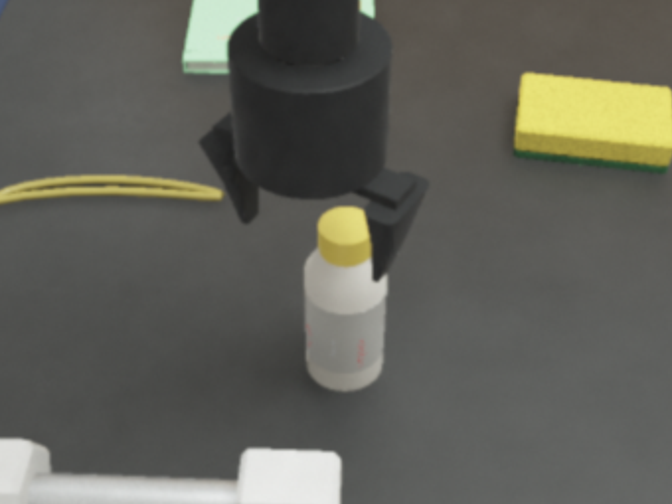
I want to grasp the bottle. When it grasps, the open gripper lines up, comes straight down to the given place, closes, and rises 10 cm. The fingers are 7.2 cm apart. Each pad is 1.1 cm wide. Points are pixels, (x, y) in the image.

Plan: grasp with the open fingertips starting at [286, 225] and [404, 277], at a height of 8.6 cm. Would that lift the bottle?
Yes.
